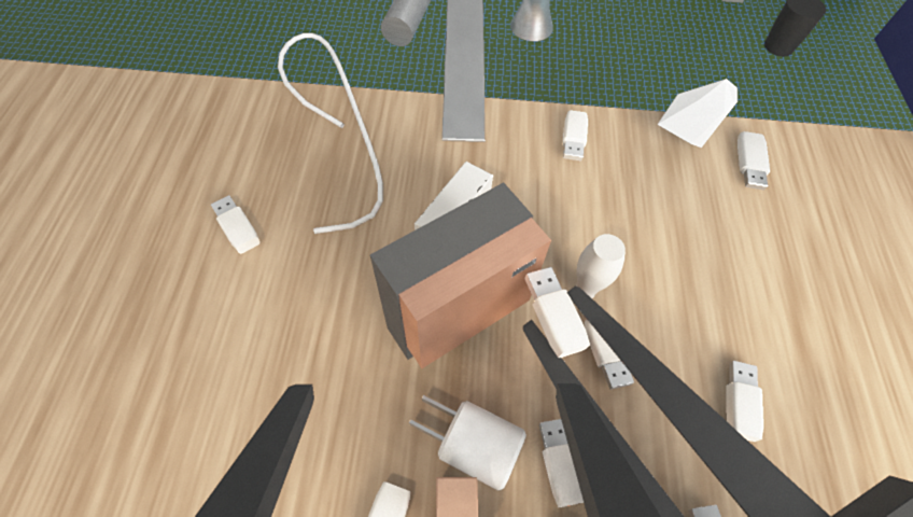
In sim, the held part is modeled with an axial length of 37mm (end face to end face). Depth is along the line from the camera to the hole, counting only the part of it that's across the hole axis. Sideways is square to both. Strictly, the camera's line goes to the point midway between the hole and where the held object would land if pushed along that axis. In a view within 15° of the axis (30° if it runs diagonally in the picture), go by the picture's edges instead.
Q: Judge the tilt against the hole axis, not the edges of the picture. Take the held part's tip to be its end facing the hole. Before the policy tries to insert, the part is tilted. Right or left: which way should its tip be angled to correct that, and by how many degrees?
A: Left, 14 degrees

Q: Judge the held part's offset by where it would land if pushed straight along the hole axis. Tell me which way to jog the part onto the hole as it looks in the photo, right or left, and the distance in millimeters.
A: Left, 3 millimeters

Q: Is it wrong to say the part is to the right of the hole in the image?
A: No

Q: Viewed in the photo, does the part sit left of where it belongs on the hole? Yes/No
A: No

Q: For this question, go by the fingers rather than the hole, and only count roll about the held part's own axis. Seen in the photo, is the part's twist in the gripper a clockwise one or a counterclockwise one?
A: It's a clockwise twist.

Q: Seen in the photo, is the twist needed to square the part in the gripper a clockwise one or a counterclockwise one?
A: It's a counterclockwise twist.

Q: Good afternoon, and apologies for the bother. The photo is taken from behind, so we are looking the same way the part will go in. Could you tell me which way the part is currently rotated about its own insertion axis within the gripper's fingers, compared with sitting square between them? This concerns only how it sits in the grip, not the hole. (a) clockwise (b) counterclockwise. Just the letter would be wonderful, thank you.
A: a

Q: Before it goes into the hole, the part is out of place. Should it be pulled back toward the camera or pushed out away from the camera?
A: Pulled back
